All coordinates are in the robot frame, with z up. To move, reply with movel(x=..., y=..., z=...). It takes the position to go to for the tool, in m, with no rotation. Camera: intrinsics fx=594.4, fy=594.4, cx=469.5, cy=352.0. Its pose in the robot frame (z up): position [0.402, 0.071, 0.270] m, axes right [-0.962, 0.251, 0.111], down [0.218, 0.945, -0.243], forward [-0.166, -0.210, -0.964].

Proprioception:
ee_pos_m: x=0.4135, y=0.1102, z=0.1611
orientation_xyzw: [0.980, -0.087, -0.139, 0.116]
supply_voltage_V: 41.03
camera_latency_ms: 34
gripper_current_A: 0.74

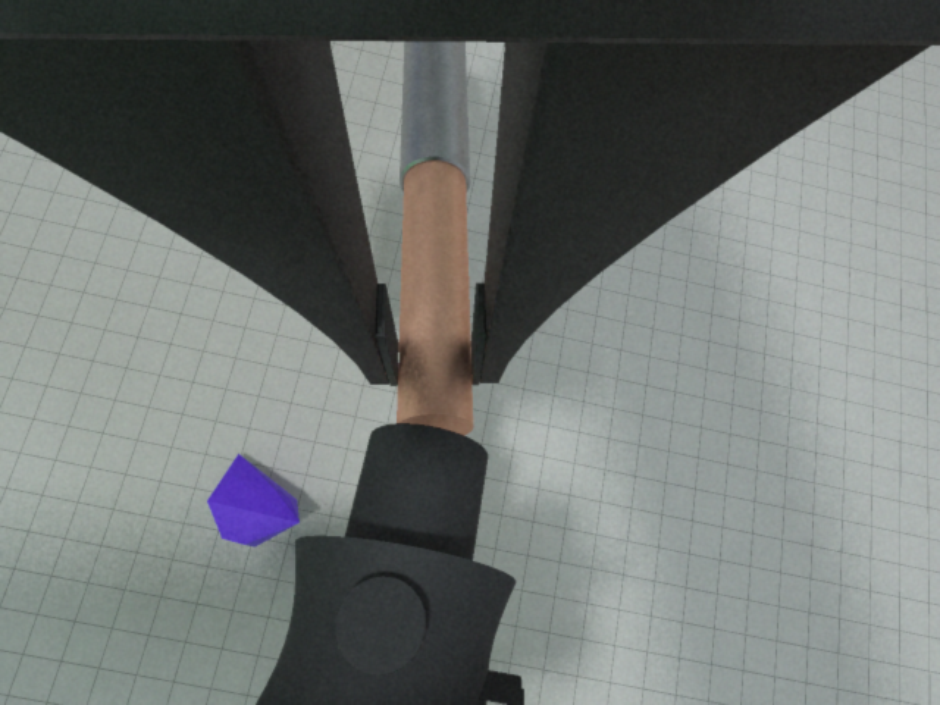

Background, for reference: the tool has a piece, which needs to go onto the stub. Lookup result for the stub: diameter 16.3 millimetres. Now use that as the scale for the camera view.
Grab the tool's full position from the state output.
x=0.4135, y=0.1102, z=0.1611
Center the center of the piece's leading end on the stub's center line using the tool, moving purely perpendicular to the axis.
movel(x=0.4124, y=0.1120, z=0.1547)
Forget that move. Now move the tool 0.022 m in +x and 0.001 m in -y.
movel(x=0.4355, y=0.1092, z=0.1611)
